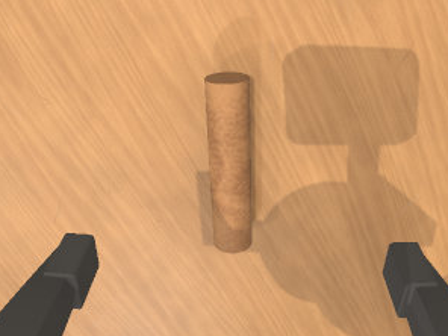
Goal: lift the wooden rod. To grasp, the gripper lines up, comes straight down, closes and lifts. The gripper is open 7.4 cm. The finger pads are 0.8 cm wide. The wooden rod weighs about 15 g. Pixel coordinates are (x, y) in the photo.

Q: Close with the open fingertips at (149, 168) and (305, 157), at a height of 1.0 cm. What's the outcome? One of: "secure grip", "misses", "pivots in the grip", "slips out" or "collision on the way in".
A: secure grip
